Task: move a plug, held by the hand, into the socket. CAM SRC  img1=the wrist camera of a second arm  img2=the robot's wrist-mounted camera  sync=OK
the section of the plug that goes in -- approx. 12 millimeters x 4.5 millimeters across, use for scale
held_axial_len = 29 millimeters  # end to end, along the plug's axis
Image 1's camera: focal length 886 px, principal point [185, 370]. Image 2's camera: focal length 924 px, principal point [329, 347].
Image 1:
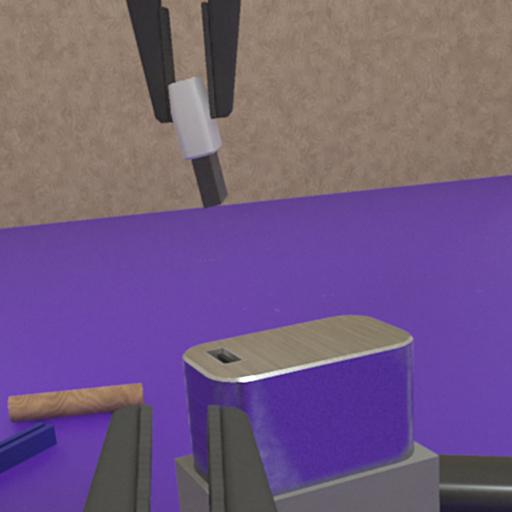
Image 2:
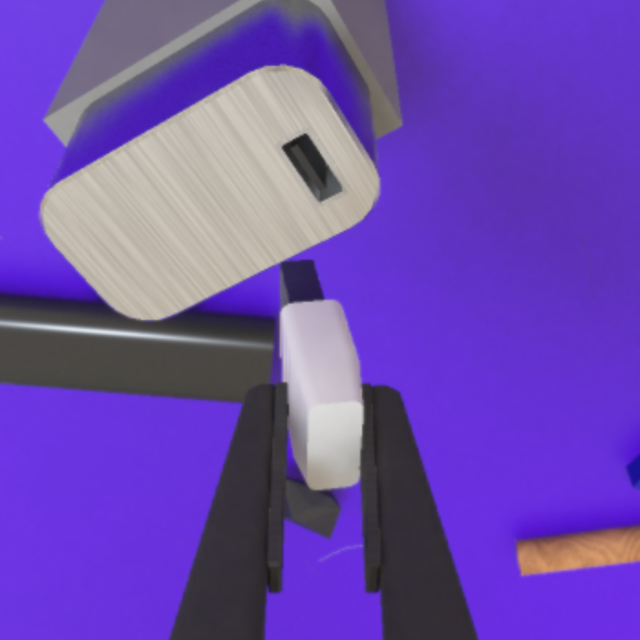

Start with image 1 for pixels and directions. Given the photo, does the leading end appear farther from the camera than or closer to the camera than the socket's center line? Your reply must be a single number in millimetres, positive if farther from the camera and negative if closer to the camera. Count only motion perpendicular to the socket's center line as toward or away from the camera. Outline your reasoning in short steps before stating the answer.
Image 1: leading end at [216, 202], socket at [223, 355]
Image 2: leading end at [296, 297], socket at [312, 168]
Let g be the gap along the axis, d the offset away from image 1's camera, and s the offset to the right in image 1
s ≈ 1.3 mm
In image 1 it looks 37.3 mm out along the axis: 0.95 g + 0.31 d = 37.3
In image 2 it looks 17.0 mm out along the axis: 0.48 g + 0.86 d + 0.15 s = 17.0
Solving: g = 40.2 mm, d = -2.9 mm
=> -2.9

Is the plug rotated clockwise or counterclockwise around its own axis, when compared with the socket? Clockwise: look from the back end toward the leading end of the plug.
clockwise
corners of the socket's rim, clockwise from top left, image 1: [205, 351], [223, 348], [242, 360], [224, 364]
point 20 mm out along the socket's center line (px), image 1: [217, 281]
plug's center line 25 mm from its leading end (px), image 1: [189, 97]
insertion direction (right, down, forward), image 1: [0.09, 0.94, 0.32]
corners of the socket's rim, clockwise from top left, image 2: [280, 146], [306, 131], [344, 190], [318, 203]
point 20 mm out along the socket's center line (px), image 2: [311, 232]
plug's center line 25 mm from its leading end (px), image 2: [328, 422]
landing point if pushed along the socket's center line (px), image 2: [302, 153]
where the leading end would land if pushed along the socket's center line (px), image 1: [229, 359]

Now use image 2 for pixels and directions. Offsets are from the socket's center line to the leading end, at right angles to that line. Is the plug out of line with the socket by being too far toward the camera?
Yes
